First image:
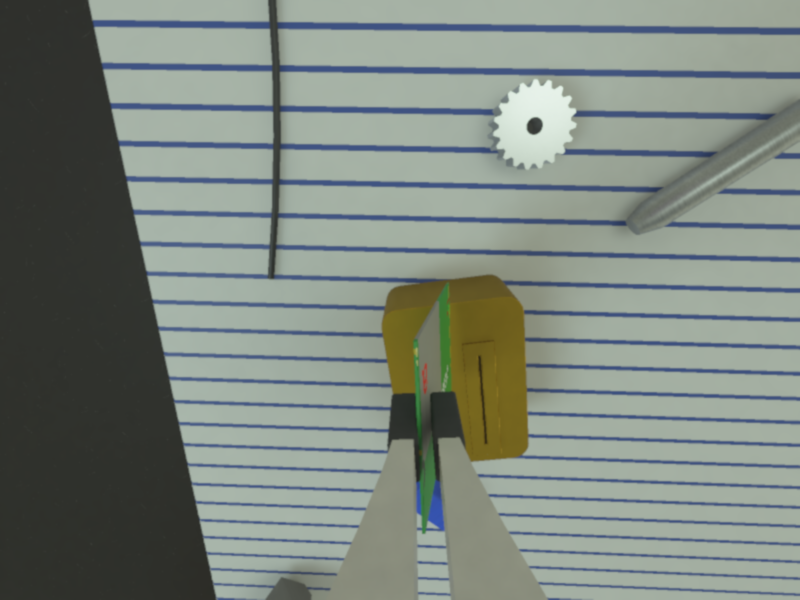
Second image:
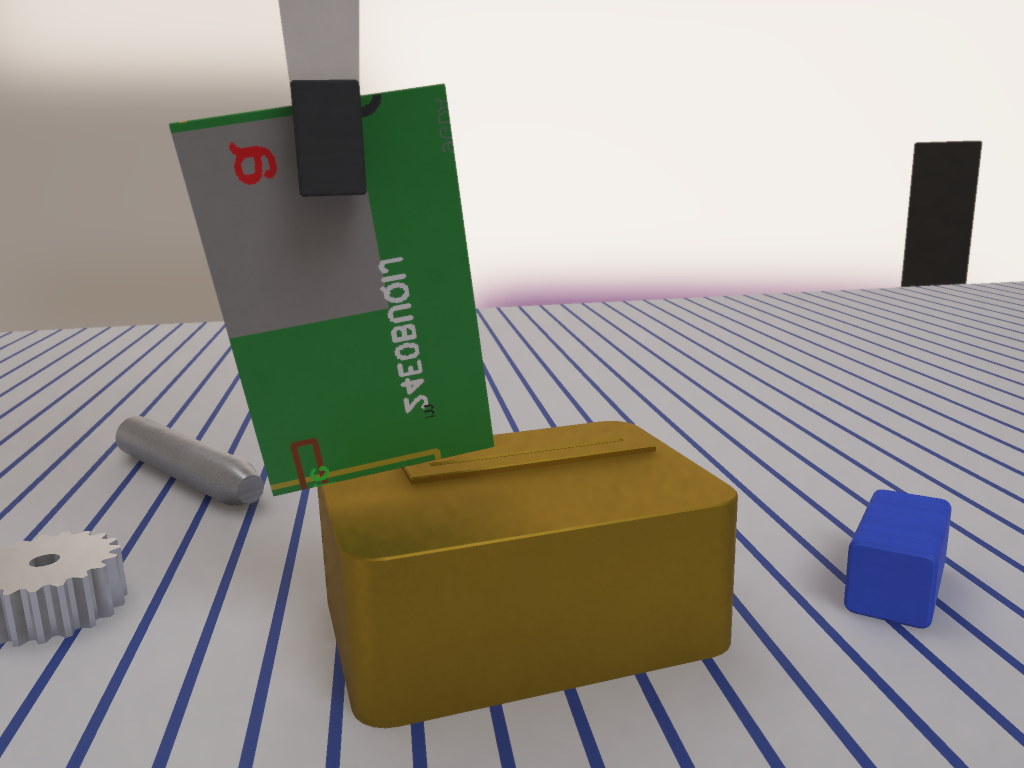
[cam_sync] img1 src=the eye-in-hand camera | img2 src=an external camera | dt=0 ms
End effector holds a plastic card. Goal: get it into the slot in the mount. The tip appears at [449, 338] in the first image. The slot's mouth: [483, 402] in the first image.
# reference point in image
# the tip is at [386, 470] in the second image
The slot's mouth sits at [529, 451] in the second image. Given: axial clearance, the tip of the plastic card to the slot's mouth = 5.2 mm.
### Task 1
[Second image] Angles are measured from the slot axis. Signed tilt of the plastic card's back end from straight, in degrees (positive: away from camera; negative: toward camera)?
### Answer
-11.5°
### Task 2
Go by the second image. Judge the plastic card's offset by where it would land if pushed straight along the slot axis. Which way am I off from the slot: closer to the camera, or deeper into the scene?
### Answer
Closer to the camera.
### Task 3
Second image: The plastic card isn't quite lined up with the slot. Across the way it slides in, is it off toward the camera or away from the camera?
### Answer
toward
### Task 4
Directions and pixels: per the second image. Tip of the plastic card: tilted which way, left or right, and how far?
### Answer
5.6° to the right
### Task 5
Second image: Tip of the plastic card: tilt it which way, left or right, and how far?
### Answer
5.6° to the left
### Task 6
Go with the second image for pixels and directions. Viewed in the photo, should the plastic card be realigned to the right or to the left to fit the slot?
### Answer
Right
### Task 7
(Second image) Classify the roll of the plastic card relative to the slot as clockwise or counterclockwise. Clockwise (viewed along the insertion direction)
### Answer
clockwise
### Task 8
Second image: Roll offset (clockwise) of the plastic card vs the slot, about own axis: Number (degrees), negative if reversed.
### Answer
+4.2
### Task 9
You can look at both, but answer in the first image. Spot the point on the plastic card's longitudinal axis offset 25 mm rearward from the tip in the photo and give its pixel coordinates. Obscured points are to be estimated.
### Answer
[444, 357]
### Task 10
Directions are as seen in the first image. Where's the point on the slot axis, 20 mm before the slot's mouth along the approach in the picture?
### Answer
[491, 427]
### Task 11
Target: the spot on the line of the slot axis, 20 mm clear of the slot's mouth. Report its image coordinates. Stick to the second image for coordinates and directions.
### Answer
[527, 380]
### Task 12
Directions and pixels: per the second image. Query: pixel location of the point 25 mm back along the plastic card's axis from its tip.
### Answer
[367, 378]
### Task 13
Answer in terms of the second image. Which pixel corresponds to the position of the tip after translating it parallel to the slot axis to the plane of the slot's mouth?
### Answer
[387, 490]
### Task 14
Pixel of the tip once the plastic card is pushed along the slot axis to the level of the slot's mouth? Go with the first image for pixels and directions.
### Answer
[448, 333]
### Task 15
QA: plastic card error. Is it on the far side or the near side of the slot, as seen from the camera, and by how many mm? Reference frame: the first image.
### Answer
Near side, 43.1 mm
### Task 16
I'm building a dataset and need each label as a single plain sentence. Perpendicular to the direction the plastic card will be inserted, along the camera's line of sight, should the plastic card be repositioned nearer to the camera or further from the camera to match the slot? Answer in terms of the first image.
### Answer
It should be repositioned further from the camera.
